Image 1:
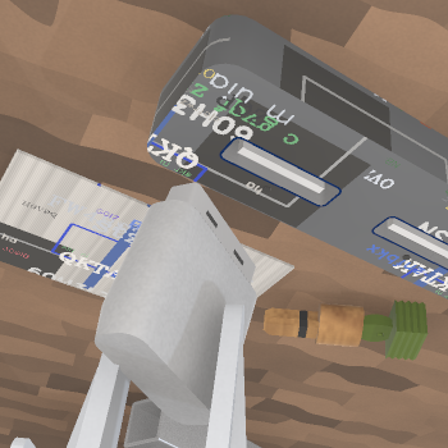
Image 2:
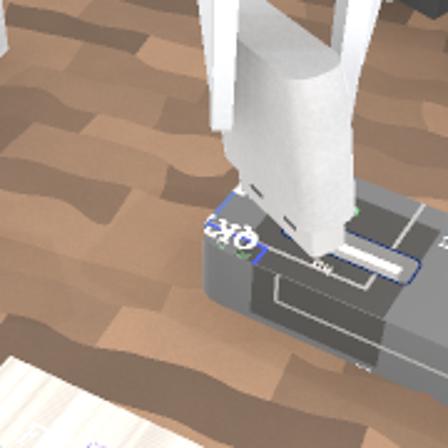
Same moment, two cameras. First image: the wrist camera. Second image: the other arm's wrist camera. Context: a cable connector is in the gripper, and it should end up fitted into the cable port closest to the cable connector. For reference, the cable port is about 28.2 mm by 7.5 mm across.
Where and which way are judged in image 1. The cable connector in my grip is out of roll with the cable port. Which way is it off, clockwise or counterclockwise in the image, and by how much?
Clockwise, by 30°.
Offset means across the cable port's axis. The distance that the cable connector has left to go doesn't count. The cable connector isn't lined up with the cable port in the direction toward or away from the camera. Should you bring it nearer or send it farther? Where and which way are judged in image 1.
Nearer
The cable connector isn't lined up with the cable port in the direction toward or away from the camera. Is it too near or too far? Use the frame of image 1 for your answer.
Too far
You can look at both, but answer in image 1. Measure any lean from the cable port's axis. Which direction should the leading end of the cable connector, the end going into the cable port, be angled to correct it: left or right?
left
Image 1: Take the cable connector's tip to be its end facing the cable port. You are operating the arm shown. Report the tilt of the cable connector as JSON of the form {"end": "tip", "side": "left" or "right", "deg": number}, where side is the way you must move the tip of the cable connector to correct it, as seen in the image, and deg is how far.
{"end": "tip", "side": "left", "deg": 9}
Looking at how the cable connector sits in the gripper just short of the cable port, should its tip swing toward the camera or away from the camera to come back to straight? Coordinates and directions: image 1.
Its tip should swing 4° toward the camera.
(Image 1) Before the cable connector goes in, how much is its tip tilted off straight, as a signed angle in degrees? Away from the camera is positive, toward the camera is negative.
+4°
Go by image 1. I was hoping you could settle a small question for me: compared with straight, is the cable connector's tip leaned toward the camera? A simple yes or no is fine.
No
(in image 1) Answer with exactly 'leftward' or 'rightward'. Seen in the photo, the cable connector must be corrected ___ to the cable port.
rightward
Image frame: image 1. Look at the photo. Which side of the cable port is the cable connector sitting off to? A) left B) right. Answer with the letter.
A
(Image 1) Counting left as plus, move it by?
-13.1 mm
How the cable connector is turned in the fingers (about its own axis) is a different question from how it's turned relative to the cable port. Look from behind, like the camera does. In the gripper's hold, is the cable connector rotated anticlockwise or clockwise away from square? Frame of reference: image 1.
It's rotated anticlockwise by 26 degrees.
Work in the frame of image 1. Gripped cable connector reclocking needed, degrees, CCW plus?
-26°
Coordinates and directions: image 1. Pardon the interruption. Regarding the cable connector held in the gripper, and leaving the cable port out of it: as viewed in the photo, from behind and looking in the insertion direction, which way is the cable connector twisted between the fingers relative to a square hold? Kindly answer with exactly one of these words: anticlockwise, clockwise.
anticlockwise
